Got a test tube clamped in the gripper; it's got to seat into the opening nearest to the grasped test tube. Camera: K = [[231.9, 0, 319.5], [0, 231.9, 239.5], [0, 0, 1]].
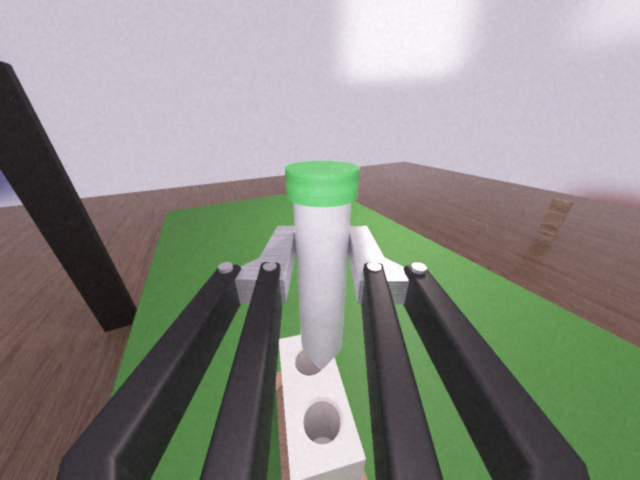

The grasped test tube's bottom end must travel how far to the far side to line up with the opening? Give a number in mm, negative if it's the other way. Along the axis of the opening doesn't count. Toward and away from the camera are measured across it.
-14.9
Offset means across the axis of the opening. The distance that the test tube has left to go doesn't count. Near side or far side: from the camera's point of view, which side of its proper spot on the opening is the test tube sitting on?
Far side
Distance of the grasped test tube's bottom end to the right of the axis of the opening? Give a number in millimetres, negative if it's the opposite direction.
+0.6
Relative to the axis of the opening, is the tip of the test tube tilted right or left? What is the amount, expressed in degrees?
Left, 1°
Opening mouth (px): (321, 419)
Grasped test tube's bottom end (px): (321, 364)
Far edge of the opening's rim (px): (321, 399)
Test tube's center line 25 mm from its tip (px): (321, 338)
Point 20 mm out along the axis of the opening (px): (321, 403)
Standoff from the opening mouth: 37.5 mm
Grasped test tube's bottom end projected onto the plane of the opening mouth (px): (322, 396)
